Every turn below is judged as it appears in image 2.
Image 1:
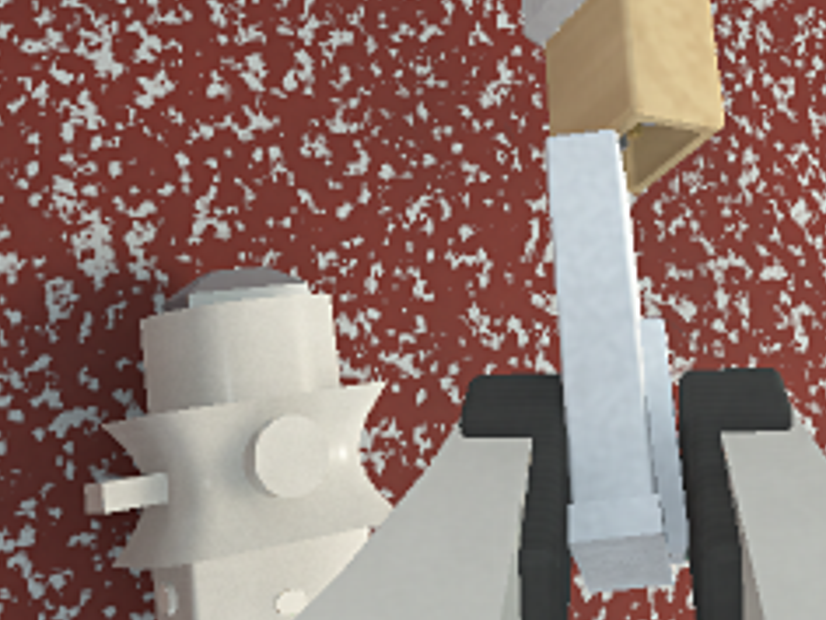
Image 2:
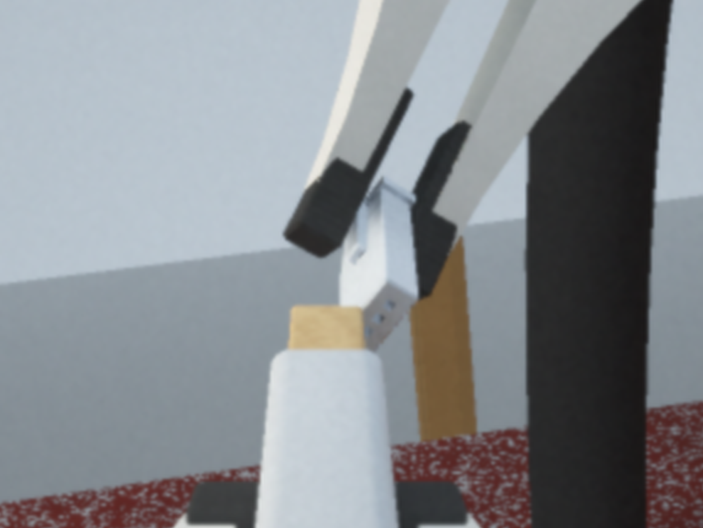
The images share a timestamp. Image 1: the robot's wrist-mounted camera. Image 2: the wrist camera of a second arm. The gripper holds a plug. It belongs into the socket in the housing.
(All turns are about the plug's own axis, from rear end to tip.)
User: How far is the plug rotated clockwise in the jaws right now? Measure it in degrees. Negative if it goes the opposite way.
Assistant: 4

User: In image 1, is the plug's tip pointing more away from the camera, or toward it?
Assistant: Away

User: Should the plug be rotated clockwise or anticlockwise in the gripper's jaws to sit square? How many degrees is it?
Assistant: Anticlockwise, 4°
